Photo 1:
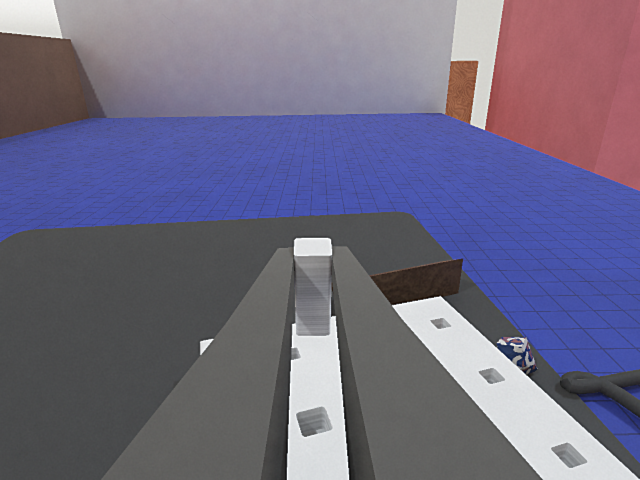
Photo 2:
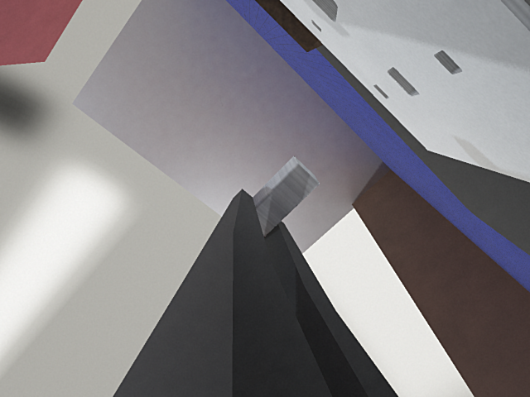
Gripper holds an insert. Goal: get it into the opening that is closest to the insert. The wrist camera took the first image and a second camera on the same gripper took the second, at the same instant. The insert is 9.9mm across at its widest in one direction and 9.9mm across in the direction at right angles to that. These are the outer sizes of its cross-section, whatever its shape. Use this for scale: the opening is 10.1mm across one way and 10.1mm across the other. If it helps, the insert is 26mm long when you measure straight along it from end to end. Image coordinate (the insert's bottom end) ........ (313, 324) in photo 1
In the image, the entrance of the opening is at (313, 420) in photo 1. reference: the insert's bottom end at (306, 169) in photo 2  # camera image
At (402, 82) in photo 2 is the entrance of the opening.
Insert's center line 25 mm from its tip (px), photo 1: (312, 250)
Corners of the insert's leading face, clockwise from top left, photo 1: (296, 314), (328, 314), (330, 335), (295, 336)
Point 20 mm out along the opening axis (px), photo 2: (347, 135)
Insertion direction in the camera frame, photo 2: [0.68, -0.68, -0.29]
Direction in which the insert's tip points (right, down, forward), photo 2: [0.69, -0.69, -0.23]
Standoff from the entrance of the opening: 35.9 mm
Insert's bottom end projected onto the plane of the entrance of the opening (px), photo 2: (397, 80)
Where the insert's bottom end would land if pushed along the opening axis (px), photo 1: (315, 414)
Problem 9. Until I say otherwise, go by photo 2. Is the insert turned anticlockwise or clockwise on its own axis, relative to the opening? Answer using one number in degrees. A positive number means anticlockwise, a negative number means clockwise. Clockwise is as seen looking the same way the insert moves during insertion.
-15
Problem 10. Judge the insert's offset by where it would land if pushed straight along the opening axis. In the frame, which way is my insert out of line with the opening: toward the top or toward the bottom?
top
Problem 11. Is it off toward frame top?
Yes
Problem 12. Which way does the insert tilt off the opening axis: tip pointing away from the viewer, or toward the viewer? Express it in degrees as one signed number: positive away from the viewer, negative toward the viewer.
4
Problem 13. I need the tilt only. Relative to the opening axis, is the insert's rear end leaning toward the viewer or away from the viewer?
Toward
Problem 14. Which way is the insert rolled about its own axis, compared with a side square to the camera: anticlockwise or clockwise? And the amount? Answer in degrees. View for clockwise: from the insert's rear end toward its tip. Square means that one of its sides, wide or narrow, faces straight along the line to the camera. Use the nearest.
Clockwise, 19°
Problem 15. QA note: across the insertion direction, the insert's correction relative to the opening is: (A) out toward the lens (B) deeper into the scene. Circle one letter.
A
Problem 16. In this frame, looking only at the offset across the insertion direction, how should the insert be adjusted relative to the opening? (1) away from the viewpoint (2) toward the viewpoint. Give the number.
2
